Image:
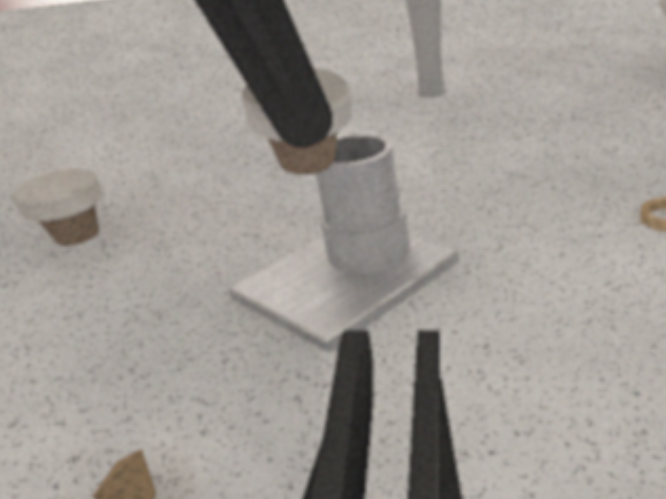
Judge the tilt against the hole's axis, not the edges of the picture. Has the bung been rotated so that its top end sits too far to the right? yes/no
yes
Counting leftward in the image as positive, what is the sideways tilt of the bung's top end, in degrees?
-4°
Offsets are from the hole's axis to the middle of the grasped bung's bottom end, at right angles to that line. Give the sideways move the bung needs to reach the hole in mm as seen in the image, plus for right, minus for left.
+16.9 mm
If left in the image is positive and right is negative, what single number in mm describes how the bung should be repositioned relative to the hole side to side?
-16.9 mm
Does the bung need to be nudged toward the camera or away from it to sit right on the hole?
Away from it
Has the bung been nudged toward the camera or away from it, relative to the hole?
Toward it
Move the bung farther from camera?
Yes
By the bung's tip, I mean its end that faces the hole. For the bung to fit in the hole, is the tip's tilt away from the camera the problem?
Yes
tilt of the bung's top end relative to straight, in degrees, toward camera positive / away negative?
+9°
